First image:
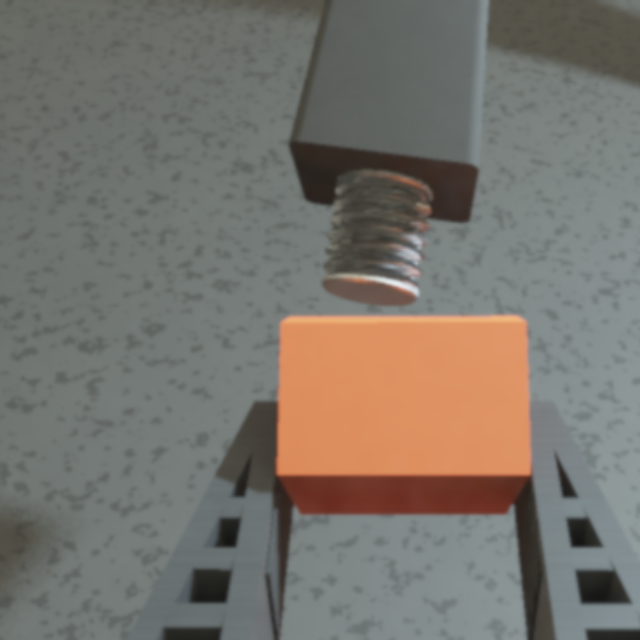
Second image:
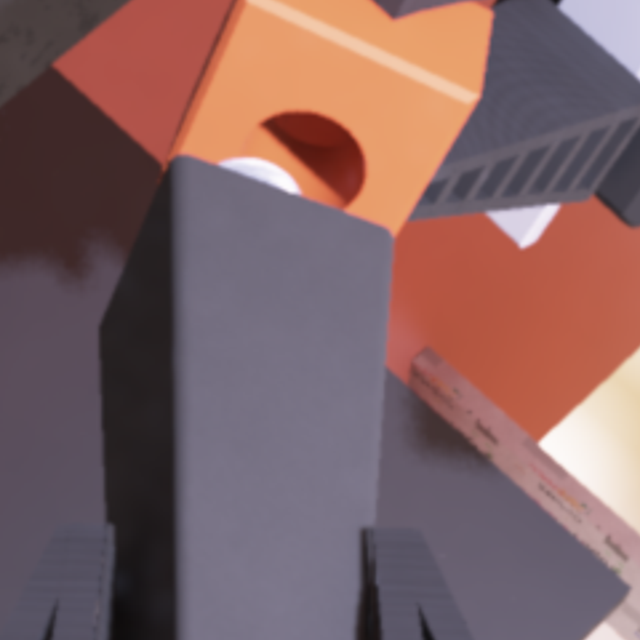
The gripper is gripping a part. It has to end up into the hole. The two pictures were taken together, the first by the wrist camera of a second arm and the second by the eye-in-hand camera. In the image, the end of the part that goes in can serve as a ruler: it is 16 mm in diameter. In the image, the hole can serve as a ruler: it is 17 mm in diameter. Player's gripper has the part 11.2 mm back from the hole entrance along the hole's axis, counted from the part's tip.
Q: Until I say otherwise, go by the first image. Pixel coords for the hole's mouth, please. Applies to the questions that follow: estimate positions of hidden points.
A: (382, 350)

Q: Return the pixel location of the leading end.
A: (369, 294)

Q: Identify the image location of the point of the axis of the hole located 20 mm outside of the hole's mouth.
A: (382, 226)

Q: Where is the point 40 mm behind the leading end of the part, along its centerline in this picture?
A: (405, 52)

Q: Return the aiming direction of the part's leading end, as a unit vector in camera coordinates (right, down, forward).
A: [-0.14, 0.98, -0.10]

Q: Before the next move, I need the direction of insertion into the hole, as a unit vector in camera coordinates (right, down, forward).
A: [0.00, 0.97, -0.23]

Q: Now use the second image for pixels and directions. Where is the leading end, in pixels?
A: (243, 209)

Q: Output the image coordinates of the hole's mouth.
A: (303, 166)

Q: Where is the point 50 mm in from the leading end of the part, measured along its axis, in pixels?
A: (240, 455)

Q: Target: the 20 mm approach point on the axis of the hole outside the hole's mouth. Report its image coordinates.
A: (278, 257)

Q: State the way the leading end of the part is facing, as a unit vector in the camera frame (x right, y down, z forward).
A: [0.01, -0.67, 0.74]

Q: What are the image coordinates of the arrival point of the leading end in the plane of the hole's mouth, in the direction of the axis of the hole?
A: (258, 160)

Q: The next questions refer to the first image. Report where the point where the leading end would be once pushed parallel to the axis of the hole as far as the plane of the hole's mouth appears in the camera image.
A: (369, 362)

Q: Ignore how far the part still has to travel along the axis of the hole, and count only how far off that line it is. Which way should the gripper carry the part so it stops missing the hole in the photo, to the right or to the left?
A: It should carry it to the right.

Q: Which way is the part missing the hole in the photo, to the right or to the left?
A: It's missing it to the left.

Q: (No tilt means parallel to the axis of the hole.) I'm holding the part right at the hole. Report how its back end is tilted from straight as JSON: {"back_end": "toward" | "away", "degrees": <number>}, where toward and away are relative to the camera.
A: {"back_end": "toward", "degrees": 7}

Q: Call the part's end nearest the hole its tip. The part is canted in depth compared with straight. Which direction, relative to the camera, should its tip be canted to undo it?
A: Toward the camera

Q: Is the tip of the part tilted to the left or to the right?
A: The tip is tilted to the left.

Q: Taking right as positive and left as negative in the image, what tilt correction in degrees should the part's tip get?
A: 8°

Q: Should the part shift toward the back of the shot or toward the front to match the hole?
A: Toward the front

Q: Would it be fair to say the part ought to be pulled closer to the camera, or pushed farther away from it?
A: pulled

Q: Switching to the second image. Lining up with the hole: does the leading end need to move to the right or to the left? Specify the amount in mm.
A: right, 5.9 mm

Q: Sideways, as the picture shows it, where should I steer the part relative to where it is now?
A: Further right
